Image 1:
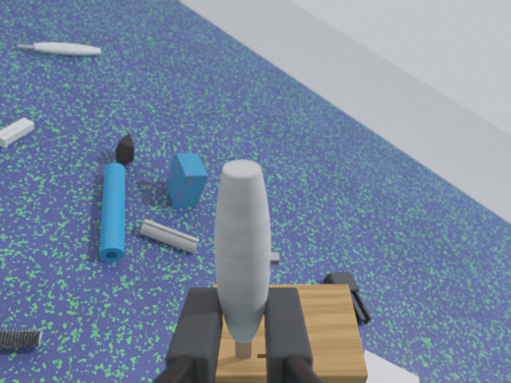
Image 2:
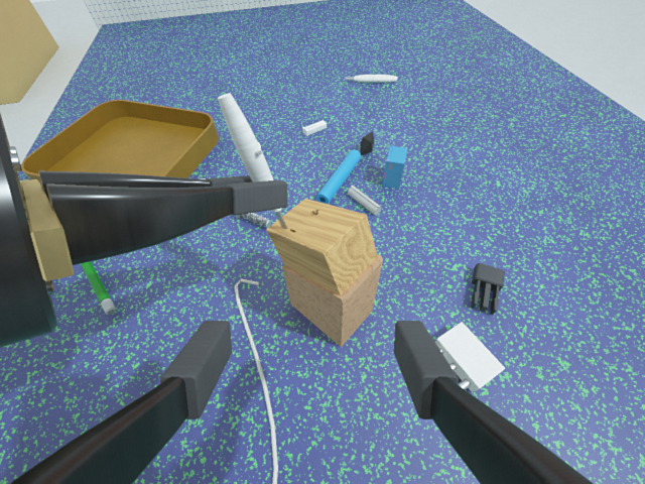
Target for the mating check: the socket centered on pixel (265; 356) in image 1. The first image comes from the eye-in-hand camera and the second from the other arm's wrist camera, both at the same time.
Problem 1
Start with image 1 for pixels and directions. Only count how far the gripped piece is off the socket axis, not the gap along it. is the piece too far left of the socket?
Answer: yes
